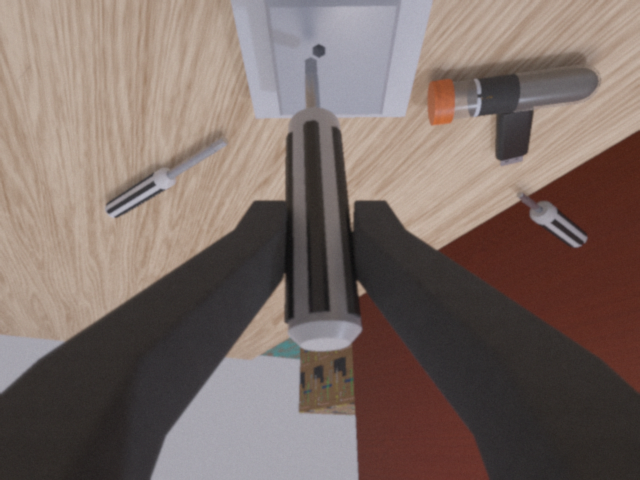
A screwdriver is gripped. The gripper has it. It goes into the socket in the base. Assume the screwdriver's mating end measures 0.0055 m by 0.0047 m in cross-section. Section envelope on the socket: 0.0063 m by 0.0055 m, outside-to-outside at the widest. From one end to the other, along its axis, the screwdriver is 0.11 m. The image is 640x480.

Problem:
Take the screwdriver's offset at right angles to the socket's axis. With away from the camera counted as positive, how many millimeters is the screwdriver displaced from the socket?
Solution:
-2 mm
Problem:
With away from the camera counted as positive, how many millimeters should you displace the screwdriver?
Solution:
2 mm
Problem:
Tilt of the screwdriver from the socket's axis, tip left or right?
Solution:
left
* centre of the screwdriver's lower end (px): [310, 62]
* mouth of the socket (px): [318, 51]
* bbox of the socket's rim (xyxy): [312, 43, 325, 57]
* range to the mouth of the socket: 16.7 cm
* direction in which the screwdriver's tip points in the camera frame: [-0.04, -0.86, 0.51]
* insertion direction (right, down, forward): [0.00, -0.86, 0.50]
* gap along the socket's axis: 11 mm
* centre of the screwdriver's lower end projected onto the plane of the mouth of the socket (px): [311, 46]
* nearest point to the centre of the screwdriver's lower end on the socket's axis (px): [318, 67]
